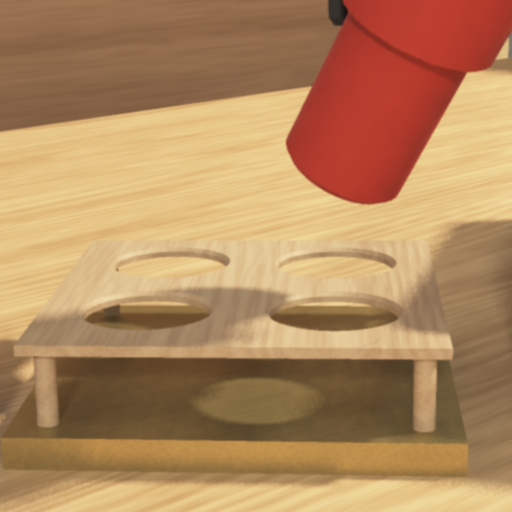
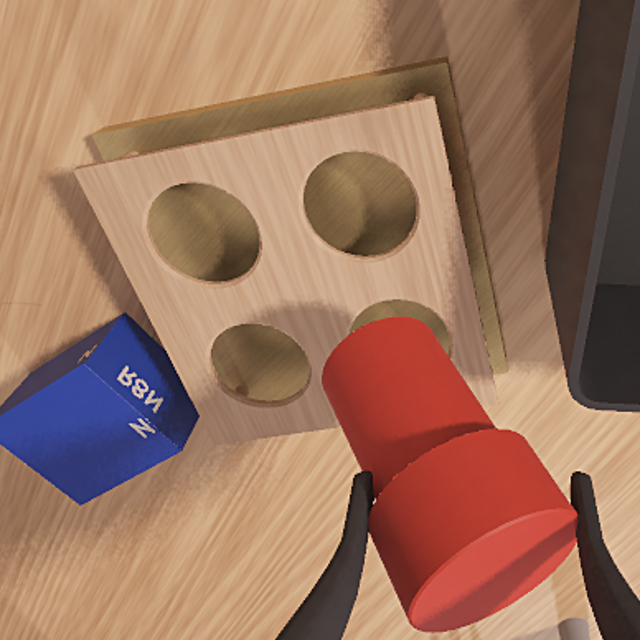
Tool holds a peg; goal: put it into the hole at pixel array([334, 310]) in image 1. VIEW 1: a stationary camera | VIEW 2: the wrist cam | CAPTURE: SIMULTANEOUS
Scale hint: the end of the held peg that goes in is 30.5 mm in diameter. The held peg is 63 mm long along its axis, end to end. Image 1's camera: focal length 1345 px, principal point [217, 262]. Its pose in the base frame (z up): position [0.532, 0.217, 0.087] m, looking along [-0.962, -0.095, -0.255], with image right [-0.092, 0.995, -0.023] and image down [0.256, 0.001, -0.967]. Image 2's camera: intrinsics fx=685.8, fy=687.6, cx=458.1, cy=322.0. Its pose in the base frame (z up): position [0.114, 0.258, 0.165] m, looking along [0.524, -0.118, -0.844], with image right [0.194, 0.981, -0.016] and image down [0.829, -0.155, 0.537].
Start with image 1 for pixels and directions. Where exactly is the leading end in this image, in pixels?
[339, 170]
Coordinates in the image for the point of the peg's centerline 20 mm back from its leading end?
[375, 103]
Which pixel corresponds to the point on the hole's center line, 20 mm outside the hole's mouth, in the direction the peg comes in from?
[333, 228]
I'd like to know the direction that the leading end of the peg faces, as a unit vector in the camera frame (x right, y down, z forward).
[-0.37, 0.76, 0.54]
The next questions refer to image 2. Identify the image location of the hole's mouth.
[399, 345]
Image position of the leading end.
[377, 358]
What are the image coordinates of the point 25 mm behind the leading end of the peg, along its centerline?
[418, 432]
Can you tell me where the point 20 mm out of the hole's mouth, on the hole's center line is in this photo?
[392, 385]
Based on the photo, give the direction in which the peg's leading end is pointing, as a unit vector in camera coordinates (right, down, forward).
[-0.45, -0.64, 0.62]
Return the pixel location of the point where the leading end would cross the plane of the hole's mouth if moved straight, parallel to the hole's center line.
[389, 296]
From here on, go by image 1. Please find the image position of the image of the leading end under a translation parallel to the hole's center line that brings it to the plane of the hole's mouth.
[339, 290]
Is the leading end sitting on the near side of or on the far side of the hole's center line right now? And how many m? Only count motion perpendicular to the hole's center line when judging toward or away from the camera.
0.0168 m to the far side
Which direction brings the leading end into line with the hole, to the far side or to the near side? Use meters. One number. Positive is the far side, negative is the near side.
-0.0168
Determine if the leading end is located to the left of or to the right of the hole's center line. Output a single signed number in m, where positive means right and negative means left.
0.0014
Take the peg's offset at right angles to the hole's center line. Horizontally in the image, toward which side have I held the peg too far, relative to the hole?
The right.
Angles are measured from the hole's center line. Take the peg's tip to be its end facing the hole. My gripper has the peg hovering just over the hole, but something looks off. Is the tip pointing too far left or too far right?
Too far left.
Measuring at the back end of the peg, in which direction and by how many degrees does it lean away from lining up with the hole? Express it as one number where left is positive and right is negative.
-25°
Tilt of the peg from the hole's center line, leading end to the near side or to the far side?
Far side
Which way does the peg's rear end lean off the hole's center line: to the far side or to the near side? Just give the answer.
Near side
